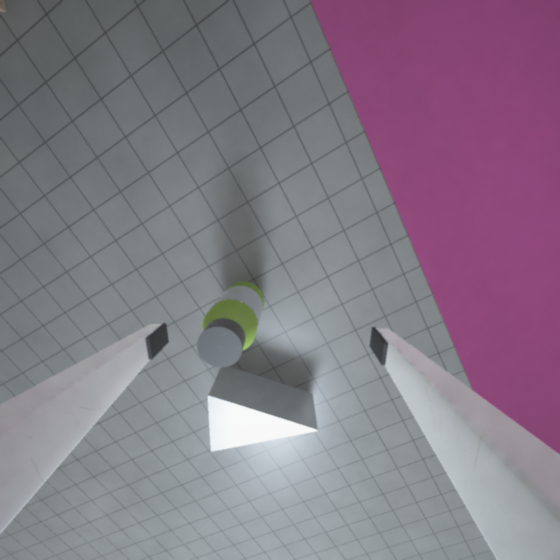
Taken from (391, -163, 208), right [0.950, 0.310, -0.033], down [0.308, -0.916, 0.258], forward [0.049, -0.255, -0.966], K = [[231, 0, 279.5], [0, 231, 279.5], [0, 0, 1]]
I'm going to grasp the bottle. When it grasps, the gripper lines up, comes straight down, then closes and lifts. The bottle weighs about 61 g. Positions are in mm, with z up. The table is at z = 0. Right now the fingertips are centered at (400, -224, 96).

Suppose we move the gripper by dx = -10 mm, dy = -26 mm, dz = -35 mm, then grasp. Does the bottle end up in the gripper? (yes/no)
yes

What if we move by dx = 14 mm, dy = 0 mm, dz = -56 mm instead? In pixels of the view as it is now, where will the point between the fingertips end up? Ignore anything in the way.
(291, 304)

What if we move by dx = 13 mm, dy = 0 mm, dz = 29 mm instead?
(292, 377)

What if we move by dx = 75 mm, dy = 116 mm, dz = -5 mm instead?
(504, 157)
